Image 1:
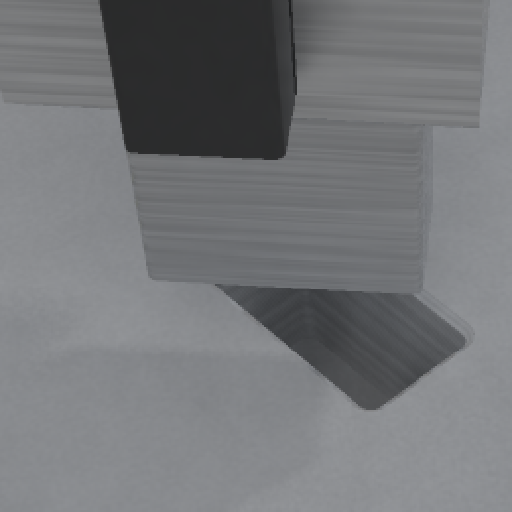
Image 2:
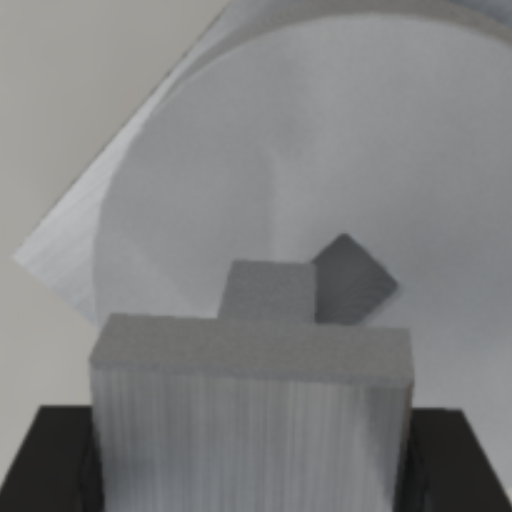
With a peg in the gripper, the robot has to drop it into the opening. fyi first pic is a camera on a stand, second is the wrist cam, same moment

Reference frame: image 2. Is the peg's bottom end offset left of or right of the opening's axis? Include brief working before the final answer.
Tip at (271, 338), opening at (316, 311)
Gap along the axis ≈ 17.8 mm
Pushed straight in, it lands at (278, 296)
Its miss has a component of 39.5 px left
Scale that way ≈ 5.18 px/mm
Offset = 39.5 / 5.18 = 7.6 mm
So: left
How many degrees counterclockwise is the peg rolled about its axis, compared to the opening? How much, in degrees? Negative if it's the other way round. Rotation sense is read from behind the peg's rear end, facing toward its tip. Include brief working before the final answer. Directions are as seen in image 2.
Across its tip, its midline runs from (230, 335) to (313, 340)
Matched to the opening, that would run from (241, 311) to (301, 364)
So it's rolled about 42° counterclockwise
So: 42
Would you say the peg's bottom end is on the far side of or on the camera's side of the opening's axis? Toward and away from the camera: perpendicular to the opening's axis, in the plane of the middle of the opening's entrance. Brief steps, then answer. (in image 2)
Image 2: tip at (271, 338), opening at (316, 311)
Image 1: tip at (292, 236), opening at (332, 300)
Let g be the gap along the axis, d the offset away from image 2's camera, and s the offset to the right in image 2
s ≈ -7.6 mm
In image 2 it looks 5.2 mm out along the axis: 0.42 g + 0.9 d + 0.04 s = 5.2
In image 1 it looks 7.0 mm out along the axis: 0.68 g - 0.16 d + 0.72 s = 7.0
Solving: g = 17.8 mm, d = -2.2 mm
So: camera's side
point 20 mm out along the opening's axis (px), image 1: (324, 173)
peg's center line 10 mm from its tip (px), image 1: (286, 166)
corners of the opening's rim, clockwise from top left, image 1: (198, 265), (298, 200), (471, 335), (369, 408)
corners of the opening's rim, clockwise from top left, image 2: (234, 333), (344, 231), (402, 288), (291, 384)
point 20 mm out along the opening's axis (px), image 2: (312, 359)
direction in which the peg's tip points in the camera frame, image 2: [0.09, -0.53, 0.84]
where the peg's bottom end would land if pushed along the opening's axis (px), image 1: (302, 347)
